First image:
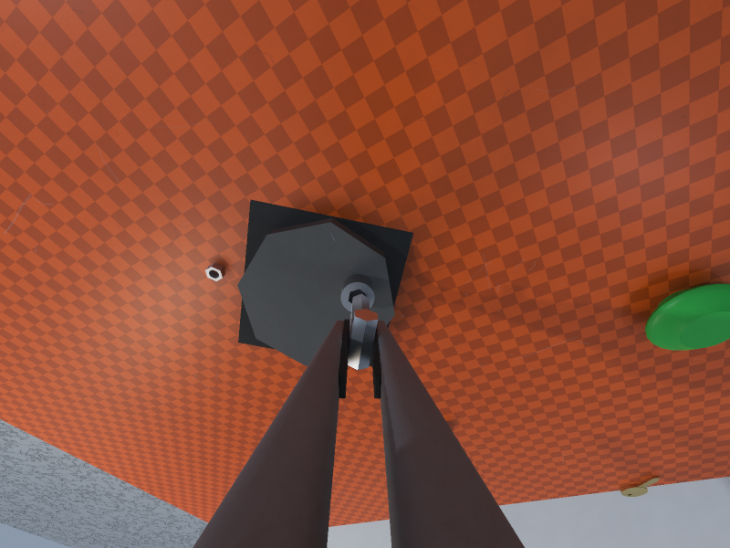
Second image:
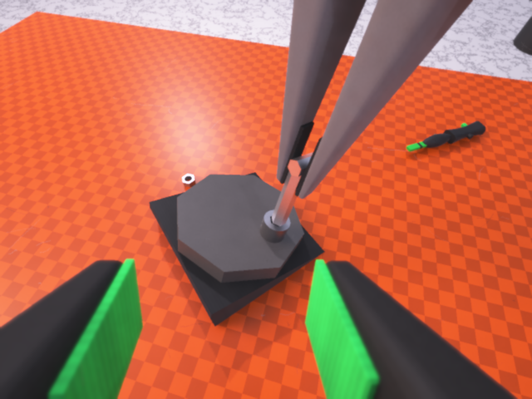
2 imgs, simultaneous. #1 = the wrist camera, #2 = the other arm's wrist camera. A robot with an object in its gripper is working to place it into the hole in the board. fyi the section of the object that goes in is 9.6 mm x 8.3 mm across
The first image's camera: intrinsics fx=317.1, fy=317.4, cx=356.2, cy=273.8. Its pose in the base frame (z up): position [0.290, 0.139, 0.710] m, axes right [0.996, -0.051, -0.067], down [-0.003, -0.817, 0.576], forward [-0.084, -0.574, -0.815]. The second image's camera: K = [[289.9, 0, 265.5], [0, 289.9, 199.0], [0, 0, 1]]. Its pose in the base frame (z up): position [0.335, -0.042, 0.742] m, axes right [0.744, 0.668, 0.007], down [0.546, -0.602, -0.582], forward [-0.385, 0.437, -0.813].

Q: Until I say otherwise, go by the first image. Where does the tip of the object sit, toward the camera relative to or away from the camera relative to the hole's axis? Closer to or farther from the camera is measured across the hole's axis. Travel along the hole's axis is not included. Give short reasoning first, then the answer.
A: The first image: tip at (360, 301), hole at (357, 297)
The second image: tip at (278, 220), hole at (277, 220)
Let g be the gap along the axis, d the offset away from the first image's camera, and s the offset to the right in the first image
s ≈ 1.5 mm
In the first image it looks 1.9 mm out along the axis: 0.41 g + 0.91 d - 0.01 s = 1.9
In the second image it looks -0.1 mm out along the axis: 0.68 g - 0.66 d - 0.32 s = -0.1
Solving: g = 1.8 mm, d = 1.3 mm
=> away
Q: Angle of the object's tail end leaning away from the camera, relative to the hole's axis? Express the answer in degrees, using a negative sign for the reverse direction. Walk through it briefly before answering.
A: Tip at (360, 301)
30 mm back along its center line: (360, 331)
If it were straight, that would be at (360, 331)
The difference has a component of 0.1 px away from the camera
At about 2.09 px/mm, that's 0.1 / 2.09 = 0.0 mm
Its tail end leans asin(0.0 / 30) = 0° that way
=> 0
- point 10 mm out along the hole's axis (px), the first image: (357, 306)
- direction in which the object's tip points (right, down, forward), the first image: [0.02, -0.34, 0.94]
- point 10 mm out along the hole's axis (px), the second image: (281, 209)
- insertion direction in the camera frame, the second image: [-0.23, 0.68, 0.69]
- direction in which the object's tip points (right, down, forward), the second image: [-0.23, 0.69, 0.69]
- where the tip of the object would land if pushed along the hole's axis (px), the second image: (277, 222)
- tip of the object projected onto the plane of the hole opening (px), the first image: (360, 300)
